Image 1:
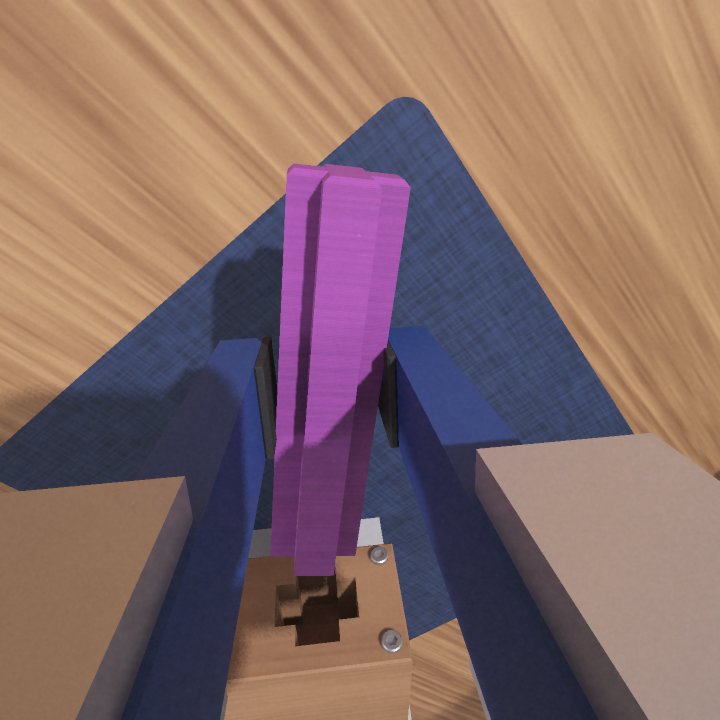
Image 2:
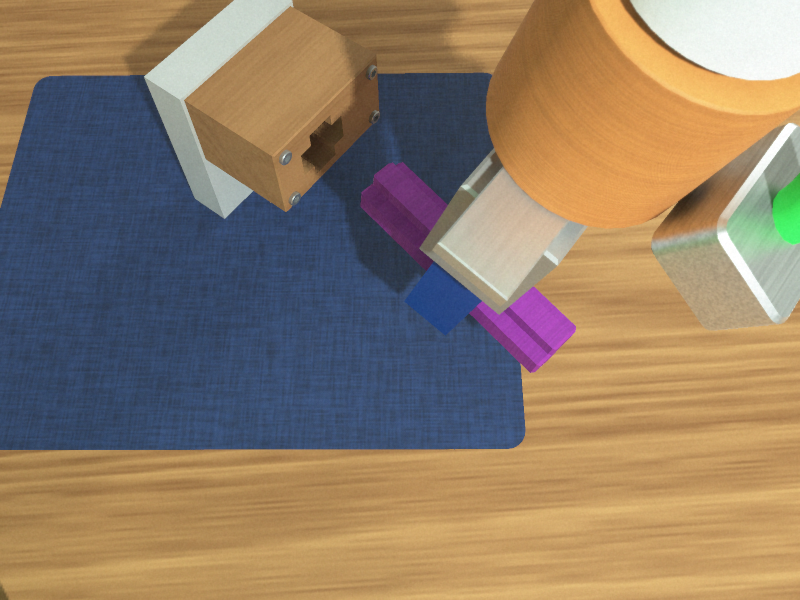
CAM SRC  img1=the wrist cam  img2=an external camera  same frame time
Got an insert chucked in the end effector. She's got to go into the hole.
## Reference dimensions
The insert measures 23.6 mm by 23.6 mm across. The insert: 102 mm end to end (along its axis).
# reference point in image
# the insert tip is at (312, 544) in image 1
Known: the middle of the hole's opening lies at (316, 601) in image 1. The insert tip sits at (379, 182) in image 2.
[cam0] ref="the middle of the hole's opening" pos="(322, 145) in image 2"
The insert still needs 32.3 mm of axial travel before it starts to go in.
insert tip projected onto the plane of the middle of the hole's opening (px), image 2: (320, 146)
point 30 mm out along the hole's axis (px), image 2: (377, 179)
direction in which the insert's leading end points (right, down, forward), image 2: [-0.69, -0.69, 0.21]

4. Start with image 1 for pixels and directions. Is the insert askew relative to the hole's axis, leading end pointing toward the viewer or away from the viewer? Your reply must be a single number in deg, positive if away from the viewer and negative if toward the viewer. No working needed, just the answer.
-7
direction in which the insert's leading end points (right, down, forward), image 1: [-0.11, 0.89, 0.44]
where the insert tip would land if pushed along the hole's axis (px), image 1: (320, 603)

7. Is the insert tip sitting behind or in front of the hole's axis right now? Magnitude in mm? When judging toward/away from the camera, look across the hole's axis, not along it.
1.1 mm in front

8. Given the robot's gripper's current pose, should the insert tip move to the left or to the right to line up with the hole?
left

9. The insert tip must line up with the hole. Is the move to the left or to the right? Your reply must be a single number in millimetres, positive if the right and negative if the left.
-1.2
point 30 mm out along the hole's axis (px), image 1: (308, 546)
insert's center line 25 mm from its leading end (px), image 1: (319, 476)

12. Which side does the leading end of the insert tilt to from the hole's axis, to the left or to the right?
left
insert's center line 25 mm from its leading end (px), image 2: (420, 222)

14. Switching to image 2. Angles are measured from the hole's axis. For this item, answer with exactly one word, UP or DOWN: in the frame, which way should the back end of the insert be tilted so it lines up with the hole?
UP

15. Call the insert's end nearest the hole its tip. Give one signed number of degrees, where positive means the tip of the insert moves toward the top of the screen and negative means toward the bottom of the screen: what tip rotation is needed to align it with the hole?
-12

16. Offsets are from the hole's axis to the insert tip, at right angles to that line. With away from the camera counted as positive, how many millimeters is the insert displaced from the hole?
-1.4 mm

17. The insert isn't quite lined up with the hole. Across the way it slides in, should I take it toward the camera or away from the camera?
away
